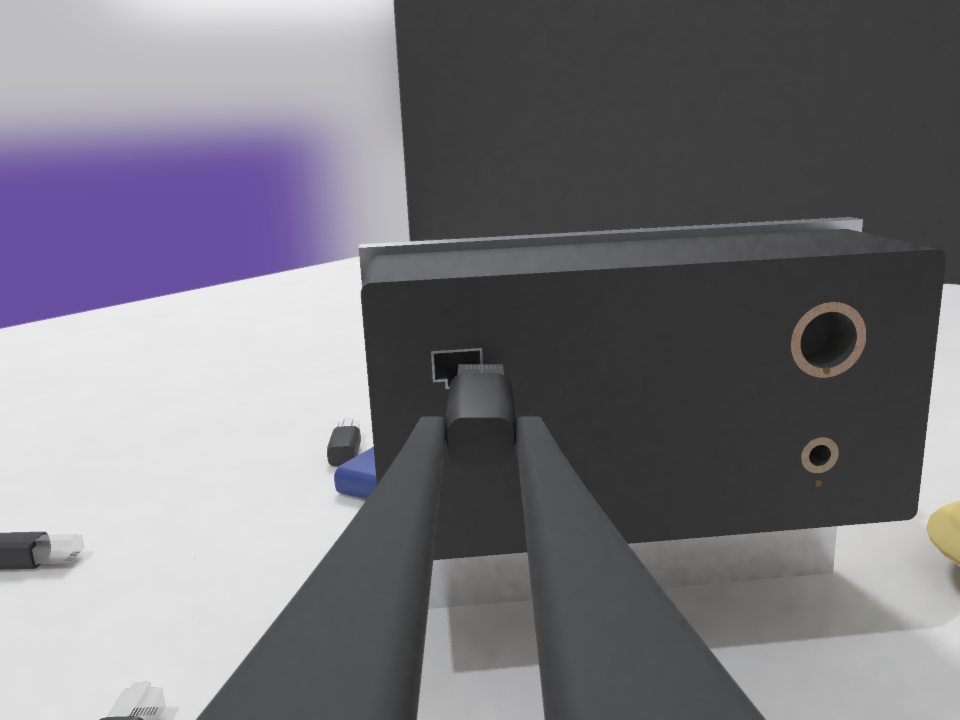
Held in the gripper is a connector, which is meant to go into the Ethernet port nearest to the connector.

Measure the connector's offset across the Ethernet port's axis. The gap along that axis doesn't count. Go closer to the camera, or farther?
Closer.

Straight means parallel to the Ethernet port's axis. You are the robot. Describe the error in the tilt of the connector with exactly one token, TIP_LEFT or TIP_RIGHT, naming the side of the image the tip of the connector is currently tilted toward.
TIP_RIGHT

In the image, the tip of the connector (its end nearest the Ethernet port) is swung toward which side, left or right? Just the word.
right

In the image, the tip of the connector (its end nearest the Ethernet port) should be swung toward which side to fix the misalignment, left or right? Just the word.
left

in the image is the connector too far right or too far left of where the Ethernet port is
too far right

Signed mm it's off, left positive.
-5 mm

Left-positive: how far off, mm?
-5 mm

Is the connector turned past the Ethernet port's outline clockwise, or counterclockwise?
clockwise

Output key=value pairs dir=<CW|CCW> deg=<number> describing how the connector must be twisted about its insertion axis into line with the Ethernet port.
dir=CCW deg=2

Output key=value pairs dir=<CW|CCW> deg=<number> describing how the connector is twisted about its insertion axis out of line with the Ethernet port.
dir=CW deg=2
